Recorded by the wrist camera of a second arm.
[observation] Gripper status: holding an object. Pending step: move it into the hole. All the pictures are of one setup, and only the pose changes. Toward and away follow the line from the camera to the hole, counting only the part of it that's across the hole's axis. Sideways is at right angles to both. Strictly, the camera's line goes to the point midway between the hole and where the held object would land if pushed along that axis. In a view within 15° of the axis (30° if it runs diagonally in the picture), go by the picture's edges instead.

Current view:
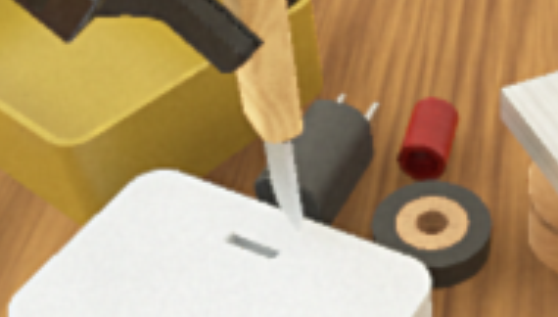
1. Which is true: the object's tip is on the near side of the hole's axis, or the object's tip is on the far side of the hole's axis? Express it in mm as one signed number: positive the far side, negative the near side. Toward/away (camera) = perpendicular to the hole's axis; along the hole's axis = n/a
3.1

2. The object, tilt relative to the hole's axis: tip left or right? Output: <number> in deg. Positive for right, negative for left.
-1

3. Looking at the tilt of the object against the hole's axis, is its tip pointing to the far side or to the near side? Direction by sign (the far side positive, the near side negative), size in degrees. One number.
5

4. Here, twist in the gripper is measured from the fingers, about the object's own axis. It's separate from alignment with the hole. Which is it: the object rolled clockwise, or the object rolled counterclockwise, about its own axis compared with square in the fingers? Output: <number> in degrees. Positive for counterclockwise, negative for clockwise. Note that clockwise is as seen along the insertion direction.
-33

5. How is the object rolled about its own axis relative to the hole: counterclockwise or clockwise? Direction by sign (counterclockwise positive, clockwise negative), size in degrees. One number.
-32

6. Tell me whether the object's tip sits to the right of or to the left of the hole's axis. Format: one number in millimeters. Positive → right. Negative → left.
12.0

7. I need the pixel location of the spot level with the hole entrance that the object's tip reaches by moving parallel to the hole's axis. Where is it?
(292, 228)

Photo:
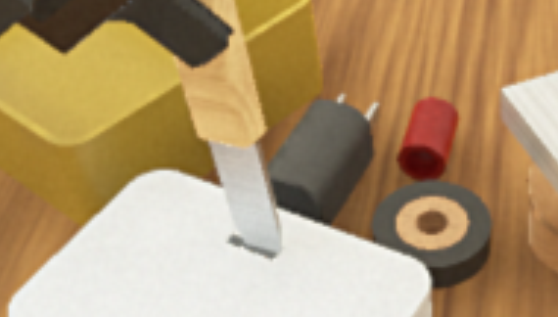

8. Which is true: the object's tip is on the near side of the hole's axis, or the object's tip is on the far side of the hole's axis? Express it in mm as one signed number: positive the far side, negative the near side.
-2.9

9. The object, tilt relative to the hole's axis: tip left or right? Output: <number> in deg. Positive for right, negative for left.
1

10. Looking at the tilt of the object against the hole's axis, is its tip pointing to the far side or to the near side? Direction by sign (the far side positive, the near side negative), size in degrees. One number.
-7

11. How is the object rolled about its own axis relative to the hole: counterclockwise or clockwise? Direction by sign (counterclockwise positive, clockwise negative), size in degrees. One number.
3

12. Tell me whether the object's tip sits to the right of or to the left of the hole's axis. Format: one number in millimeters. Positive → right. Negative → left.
2.9

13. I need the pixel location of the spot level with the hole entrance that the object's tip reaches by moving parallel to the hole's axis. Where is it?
(264, 249)

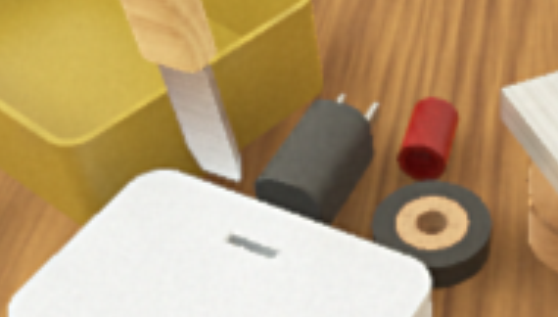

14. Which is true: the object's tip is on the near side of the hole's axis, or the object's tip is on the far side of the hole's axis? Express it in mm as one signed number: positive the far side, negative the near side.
2.6

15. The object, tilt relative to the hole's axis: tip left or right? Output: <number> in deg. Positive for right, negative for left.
3

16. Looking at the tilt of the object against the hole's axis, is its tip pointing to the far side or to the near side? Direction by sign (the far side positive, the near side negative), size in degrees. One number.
1

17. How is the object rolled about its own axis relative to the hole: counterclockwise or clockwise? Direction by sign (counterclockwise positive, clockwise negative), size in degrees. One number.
0

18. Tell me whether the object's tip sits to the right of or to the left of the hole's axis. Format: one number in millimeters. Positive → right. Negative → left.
-2.9

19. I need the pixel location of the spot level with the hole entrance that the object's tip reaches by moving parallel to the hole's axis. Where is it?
(240, 241)

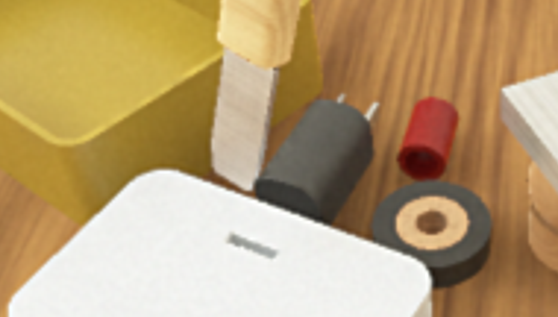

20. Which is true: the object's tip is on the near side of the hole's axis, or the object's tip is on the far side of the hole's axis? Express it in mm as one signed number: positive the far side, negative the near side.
-1.5

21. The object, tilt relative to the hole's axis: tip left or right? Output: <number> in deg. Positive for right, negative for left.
-18

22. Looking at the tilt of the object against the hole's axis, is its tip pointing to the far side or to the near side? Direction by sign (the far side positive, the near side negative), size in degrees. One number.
-3

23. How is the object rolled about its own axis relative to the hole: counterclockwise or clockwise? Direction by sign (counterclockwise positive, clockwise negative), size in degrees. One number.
-5

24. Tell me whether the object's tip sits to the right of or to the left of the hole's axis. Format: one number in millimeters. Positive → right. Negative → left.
-0.8

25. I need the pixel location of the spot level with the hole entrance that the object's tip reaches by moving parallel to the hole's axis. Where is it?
(250, 249)

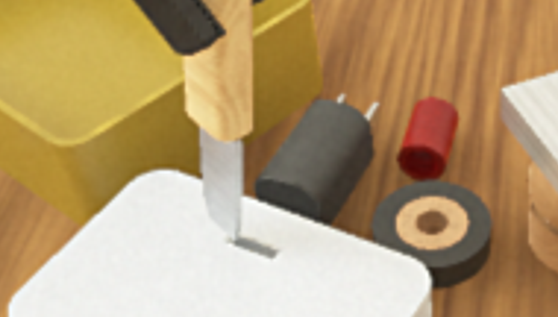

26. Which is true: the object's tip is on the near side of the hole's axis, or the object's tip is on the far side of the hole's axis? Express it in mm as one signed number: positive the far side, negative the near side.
4.4

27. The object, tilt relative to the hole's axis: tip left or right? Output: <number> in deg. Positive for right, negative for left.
-9

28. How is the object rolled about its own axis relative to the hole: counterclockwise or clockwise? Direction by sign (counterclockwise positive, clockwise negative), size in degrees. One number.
-18

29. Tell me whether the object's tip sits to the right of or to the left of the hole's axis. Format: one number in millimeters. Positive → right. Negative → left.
-6.5

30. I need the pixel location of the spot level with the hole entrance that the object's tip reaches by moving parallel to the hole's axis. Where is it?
(226, 240)

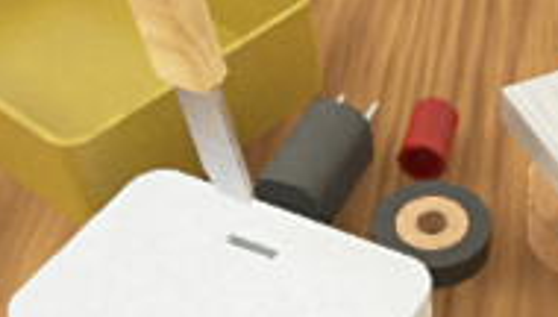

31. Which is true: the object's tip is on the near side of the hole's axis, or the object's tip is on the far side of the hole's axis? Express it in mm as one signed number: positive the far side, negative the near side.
-2.4

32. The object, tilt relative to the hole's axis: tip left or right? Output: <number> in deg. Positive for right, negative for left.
3

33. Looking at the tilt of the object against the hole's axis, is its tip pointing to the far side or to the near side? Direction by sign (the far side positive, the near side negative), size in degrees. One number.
-4

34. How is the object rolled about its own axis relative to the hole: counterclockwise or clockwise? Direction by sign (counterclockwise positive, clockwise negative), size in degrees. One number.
-8

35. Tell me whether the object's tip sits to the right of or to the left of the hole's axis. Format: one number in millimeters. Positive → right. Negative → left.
-1.3

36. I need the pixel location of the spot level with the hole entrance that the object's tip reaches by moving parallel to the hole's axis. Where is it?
(249, 252)

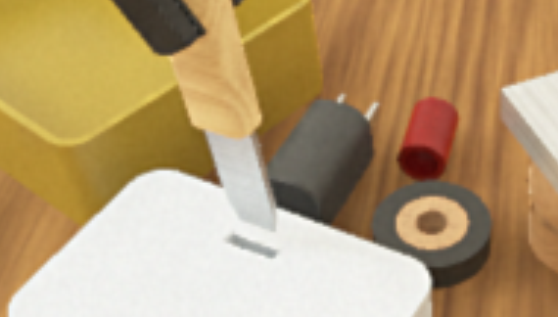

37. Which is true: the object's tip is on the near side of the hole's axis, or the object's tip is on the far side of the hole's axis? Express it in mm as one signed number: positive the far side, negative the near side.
0.7

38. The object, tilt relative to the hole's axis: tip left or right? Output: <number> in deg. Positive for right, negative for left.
2

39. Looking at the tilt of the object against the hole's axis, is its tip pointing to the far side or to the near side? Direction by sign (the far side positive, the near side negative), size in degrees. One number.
1

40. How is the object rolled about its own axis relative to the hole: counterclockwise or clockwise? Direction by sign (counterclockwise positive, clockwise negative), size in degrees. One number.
1

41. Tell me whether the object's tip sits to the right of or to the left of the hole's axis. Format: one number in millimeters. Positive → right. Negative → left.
2.9

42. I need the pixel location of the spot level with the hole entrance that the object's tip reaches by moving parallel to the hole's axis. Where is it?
(262, 241)
